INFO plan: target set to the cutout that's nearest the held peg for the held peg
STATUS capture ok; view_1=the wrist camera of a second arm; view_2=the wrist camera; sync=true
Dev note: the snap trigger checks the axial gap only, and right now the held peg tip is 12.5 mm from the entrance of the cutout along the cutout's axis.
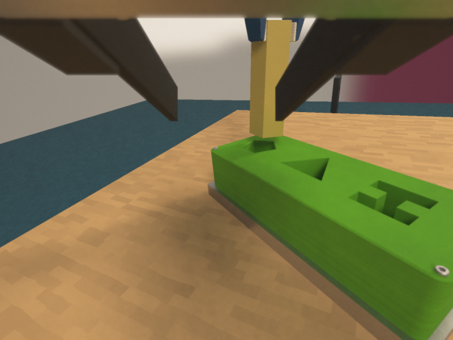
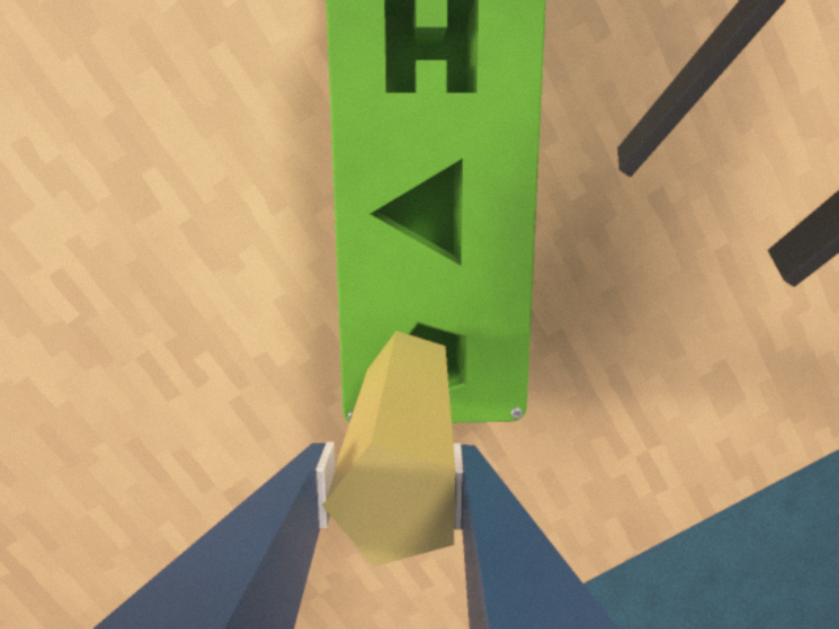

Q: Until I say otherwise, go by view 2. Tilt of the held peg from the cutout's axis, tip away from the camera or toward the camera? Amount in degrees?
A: Away, 1°
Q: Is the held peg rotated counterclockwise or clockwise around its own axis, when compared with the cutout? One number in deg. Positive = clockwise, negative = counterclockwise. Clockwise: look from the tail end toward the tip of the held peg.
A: 0
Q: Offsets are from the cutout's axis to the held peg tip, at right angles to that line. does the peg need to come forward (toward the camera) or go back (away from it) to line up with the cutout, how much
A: back, 1.7 mm
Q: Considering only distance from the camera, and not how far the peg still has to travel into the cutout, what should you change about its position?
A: Move it farther from the camera
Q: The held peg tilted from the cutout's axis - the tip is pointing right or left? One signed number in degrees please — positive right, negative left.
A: 4
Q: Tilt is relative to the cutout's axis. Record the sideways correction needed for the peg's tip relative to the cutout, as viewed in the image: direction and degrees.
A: Left, 4°
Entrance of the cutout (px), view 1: [259, 145]
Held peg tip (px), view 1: [267, 132]
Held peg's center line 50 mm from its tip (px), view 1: [269, 85]
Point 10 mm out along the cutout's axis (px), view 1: [259, 137]
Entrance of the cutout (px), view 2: [431, 361]
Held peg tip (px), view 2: [410, 370]
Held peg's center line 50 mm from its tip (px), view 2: [405, 416]
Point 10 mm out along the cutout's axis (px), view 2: [432, 368]
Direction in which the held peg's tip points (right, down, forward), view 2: [0.02, -0.23, 0.97]
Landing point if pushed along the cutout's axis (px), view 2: [409, 361]
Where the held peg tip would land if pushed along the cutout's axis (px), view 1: [267, 143]
